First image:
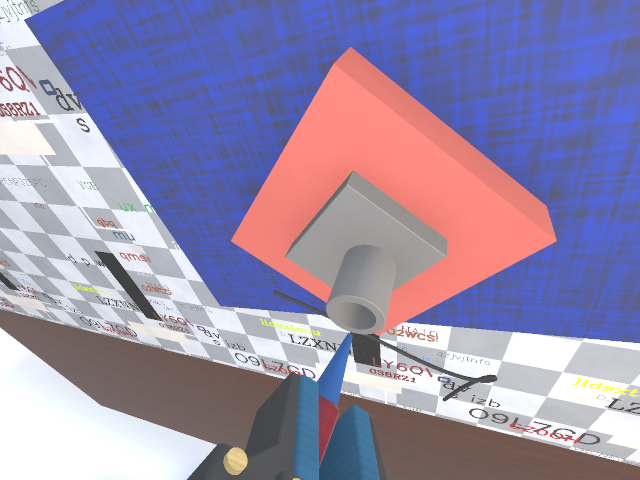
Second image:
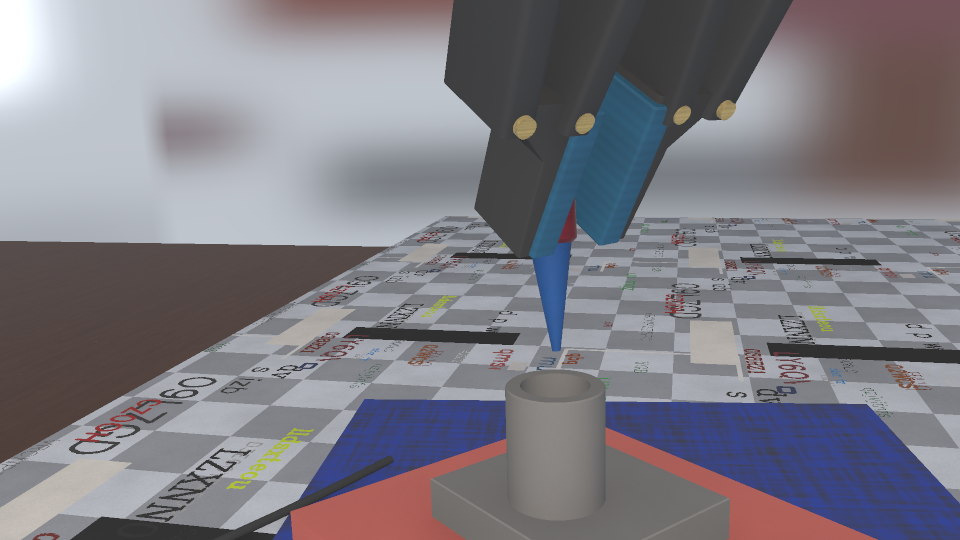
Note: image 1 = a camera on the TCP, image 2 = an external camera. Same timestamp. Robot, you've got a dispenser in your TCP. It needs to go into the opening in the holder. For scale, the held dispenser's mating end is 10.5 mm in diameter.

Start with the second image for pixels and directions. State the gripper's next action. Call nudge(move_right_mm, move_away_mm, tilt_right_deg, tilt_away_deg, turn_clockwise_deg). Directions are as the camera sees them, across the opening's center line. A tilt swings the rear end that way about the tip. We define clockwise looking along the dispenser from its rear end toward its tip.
nudge(-0.4, 0.5, 3, -8, 0)
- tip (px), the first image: (350, 334)
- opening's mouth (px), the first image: (354, 316)
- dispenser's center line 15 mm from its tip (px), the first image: (335, 369)
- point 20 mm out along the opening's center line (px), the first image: (342, 360)
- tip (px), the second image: (556, 350)
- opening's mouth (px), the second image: (555, 385)
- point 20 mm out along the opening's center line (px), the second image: (554, 308)
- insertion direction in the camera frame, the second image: [0.03, 0.98, 0.21]
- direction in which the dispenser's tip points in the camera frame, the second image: [0.06, 1.00, 0.08]
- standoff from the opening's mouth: 0.92 cm
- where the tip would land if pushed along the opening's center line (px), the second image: (556, 385)
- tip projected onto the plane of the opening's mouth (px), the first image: (355, 315)

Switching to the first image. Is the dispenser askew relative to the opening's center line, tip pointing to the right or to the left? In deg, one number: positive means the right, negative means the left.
5.9

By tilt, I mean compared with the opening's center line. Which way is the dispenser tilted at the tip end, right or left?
Right
